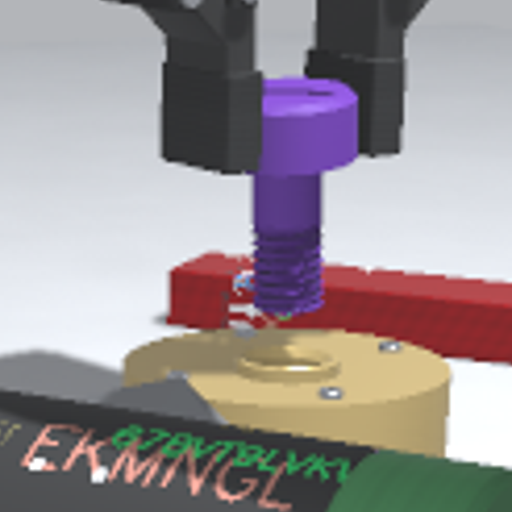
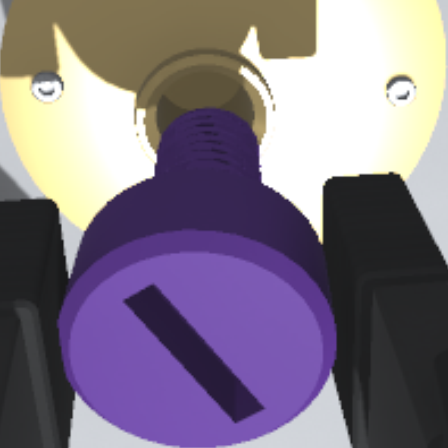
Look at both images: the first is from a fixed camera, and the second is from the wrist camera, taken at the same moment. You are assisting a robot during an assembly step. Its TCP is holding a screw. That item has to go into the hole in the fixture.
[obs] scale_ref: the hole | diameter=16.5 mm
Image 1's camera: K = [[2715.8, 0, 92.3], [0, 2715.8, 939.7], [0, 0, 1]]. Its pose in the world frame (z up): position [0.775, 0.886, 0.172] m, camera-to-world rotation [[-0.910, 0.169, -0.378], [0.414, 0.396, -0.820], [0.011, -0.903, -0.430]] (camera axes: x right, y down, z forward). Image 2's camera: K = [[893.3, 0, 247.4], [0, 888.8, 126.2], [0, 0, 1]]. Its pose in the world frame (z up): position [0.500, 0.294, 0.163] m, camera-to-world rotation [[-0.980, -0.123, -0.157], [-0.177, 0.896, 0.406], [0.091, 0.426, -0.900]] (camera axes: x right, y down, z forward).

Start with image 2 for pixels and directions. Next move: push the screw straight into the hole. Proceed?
No. Tilt the screw's tail end 5 degrees right, pivoting on its tip. Then slide it straight in.
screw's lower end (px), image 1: (287, 305)
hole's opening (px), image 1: (286, 356)
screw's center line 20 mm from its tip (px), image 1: (287, 215)
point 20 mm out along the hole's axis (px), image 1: (290, 266)
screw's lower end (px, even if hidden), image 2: (209, 151)
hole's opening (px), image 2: (205, 121)
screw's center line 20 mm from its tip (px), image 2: (205, 222)
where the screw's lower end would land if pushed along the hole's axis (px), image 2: (205, 120)
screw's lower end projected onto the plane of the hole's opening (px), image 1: (285, 356)
